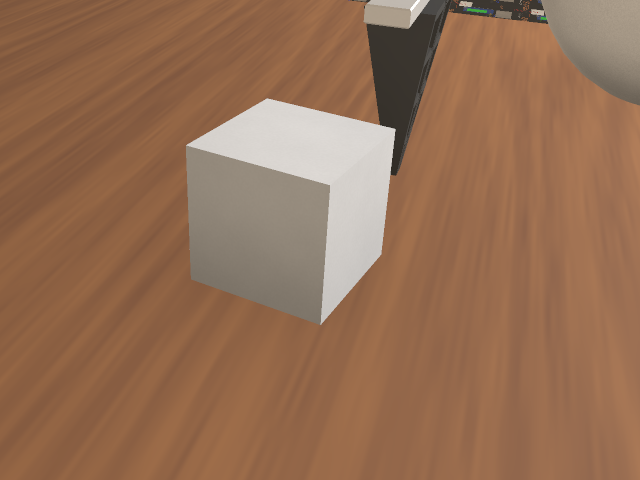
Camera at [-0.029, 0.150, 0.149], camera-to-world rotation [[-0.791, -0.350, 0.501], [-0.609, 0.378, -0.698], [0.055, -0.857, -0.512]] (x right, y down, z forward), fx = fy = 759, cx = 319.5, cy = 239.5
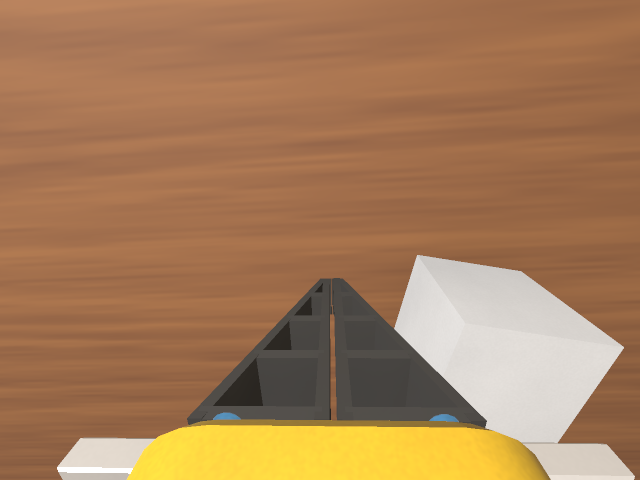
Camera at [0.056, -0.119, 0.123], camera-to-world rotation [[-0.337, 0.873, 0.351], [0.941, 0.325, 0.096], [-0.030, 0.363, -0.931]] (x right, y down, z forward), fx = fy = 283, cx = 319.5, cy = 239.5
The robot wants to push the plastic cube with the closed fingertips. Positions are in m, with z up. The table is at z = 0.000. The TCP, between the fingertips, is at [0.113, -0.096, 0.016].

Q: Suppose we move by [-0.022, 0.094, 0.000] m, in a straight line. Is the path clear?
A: No.

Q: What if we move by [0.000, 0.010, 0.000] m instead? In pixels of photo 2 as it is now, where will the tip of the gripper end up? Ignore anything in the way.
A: [353, 289]

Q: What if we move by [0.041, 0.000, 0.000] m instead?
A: [301, 352]

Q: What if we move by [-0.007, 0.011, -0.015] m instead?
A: [358, 262]

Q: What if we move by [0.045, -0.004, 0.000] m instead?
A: [291, 355]

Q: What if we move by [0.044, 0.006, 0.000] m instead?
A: [311, 360]
